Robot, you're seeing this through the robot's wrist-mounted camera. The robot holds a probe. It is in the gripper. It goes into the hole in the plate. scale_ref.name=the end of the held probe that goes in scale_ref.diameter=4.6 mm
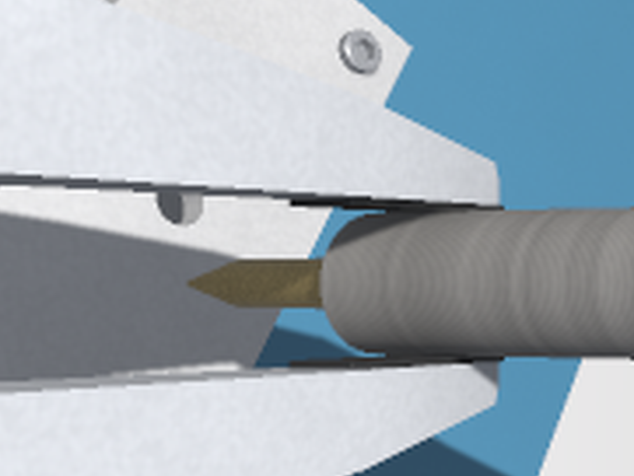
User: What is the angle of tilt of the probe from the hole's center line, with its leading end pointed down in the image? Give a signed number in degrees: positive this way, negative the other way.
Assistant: -10
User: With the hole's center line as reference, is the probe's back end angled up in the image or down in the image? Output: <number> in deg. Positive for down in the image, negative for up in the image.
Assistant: 10
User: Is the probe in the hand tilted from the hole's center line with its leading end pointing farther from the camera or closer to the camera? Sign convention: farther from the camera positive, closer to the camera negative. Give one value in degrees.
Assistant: -3
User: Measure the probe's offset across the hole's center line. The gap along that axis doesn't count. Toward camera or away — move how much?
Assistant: 8 mm away from the camera.
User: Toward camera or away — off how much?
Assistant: 8 mm toward the camera.
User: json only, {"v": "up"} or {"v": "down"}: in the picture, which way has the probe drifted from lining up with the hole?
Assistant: {"v": "down"}
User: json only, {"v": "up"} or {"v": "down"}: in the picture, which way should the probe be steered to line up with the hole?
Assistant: {"v": "up"}
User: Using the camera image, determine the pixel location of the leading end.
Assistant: (190, 283)
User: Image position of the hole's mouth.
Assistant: (180, 200)
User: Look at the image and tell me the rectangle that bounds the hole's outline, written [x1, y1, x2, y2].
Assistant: [156, 176, 203, 225]
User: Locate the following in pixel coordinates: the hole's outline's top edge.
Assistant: (171, 176)
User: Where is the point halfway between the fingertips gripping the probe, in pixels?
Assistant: (475, 283)
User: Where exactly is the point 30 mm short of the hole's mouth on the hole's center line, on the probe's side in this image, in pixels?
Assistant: (382, 142)
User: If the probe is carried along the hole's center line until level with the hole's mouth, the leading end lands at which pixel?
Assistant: (137, 296)
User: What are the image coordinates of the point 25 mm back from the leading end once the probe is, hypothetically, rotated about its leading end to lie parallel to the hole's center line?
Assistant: (367, 239)
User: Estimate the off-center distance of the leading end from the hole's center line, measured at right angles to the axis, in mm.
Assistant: 11
